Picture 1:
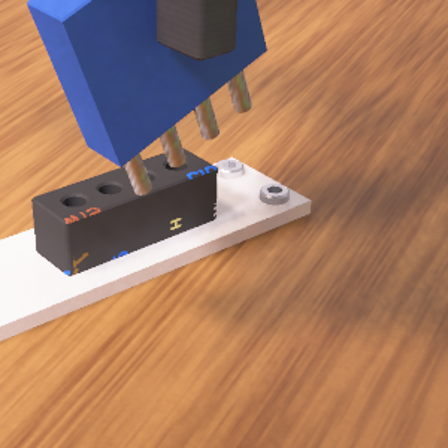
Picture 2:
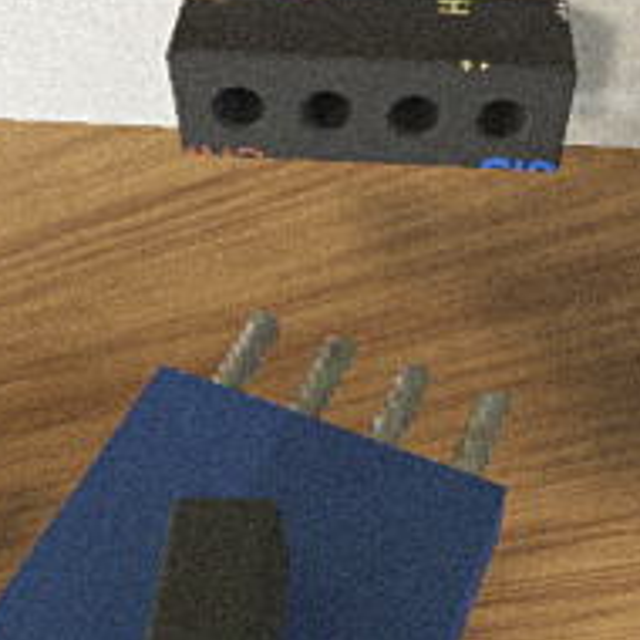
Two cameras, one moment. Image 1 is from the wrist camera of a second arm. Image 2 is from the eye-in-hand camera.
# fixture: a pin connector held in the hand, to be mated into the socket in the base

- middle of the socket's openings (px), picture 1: (127, 181)
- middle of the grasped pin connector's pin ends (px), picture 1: (194, 147)
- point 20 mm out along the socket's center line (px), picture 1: (124, 81)
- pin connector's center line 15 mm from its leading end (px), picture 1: (171, 78)
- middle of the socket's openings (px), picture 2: (372, 116)
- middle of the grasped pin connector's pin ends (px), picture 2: (378, 359)
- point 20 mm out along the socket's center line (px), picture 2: (359, 278)
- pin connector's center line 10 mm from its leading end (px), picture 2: (334, 442)
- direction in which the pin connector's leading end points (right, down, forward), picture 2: [0.37, -0.72, 0.59]
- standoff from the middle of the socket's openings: 14 mm
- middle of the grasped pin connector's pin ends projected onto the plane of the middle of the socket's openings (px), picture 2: (384, 255)
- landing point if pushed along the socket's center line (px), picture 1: (193, 217)
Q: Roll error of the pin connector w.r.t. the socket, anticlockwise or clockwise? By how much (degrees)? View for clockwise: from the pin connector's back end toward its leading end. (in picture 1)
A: 1° anticlockwise
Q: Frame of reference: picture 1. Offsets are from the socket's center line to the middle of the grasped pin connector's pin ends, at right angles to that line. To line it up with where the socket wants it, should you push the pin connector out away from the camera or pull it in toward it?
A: Push out
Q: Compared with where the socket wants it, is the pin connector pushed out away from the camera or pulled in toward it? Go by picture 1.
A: Pulled in
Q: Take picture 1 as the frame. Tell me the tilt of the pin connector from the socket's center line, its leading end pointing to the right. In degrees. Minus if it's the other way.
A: 15
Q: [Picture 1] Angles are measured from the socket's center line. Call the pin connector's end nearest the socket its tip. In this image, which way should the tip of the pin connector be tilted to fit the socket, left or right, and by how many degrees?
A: Left, 15 degrees
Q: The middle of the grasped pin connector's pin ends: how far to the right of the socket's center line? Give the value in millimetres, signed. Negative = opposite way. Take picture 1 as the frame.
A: 12
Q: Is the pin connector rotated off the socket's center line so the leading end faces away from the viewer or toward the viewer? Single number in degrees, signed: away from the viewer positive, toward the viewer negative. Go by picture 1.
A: 15
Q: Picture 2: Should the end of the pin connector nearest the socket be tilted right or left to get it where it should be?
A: left
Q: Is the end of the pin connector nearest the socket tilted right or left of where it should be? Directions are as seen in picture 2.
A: right
